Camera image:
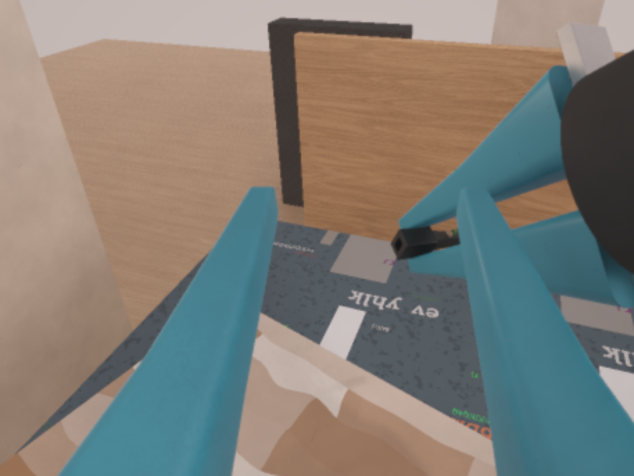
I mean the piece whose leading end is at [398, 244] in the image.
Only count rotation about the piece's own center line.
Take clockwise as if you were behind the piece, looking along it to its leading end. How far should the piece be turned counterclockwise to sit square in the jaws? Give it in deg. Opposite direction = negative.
+26
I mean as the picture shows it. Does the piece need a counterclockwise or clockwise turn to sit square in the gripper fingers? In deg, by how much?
clockwise, 26 deg
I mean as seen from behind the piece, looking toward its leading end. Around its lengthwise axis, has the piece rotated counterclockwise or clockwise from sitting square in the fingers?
clockwise
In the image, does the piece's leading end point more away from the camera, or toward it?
toward
